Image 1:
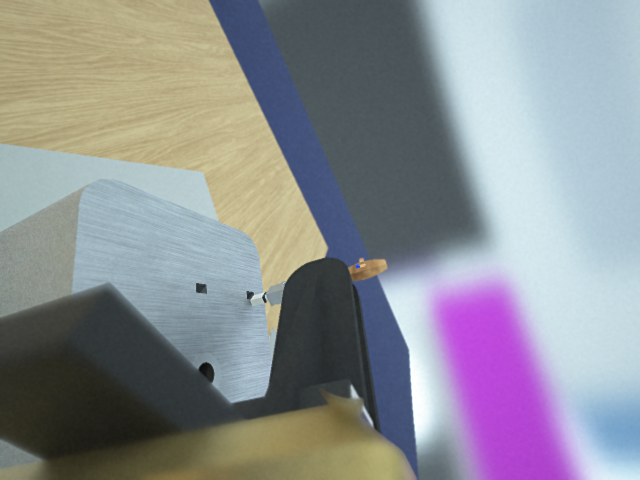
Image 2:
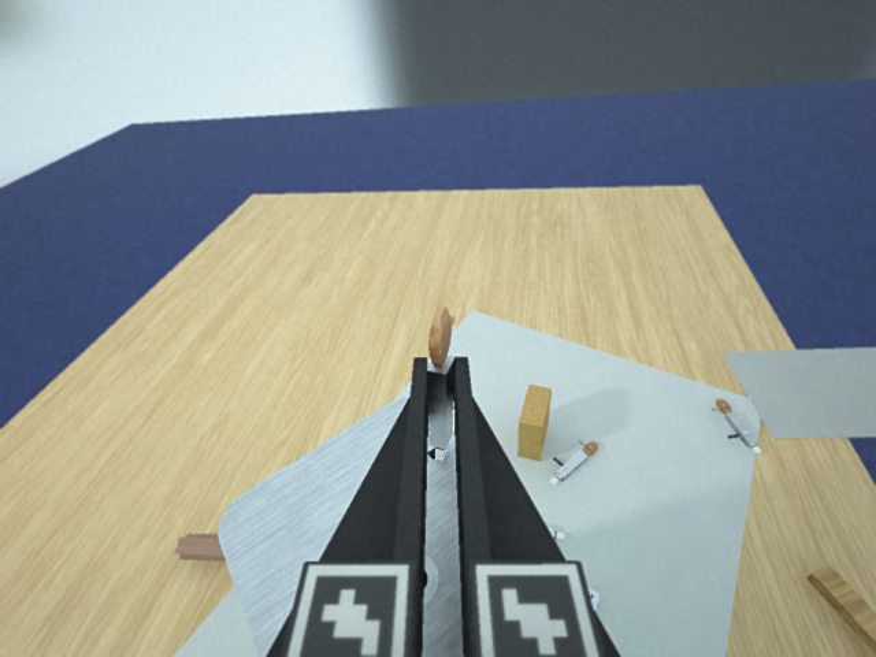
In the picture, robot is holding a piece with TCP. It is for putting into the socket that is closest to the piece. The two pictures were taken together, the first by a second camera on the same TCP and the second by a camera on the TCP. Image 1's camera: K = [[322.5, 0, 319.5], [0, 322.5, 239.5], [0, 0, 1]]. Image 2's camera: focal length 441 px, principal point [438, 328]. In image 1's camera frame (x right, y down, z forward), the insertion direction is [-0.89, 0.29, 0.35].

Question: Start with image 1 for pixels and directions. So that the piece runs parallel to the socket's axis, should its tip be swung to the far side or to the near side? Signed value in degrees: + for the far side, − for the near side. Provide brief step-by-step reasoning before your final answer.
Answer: Tip at [252, 300]
50 mm back along its center line: [379, 265]
If it were straight, that would be at [376, 267]
The difference has a component of 4.5 px to the far side
At about 0.6 px/mm, that's 4.5 / 0.6 = 7.5 mm
Its rear end leans asin(7.5 / 50) = 9° that way, so its tip points to the near side
So: 9
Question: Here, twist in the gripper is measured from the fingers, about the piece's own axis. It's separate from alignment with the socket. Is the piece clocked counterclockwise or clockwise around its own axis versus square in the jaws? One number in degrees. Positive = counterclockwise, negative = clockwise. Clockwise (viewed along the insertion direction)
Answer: -18
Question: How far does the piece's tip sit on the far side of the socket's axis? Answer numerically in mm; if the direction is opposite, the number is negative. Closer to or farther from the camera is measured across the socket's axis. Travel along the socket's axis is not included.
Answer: 0.0
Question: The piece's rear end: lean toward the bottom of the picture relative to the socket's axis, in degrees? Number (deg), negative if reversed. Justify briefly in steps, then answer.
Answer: Tip at [252, 300]
50 mm back along its center line: [379, 265]
If it were straight, that would be at [376, 267]
The difference has a component of 0.3 px toward the top of the picture
At about 2.94 px/mm, that's 0.3 / 2.94 = 0.1 mm
Its rear end leans asin(0.1 / 50) = 0° that way
So: 0
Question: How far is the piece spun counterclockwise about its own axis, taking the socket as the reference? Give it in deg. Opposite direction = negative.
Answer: 35
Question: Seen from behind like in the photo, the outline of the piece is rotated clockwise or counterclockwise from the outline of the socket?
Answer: counterclockwise
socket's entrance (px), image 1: [250, 295]
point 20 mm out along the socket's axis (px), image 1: [295, 282]
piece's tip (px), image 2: [441, 455]
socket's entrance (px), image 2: [435, 452]
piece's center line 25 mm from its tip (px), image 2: [440, 395]
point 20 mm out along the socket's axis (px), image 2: [428, 412]
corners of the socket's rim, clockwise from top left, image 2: [426, 453], [438, 444], [444, 451], [432, 460]
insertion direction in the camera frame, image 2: [0.10, 0.74, 0.66]
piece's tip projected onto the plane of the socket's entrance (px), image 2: [441, 456]
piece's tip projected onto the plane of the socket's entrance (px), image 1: [251, 301]
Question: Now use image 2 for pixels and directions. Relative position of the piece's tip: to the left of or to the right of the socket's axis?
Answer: right
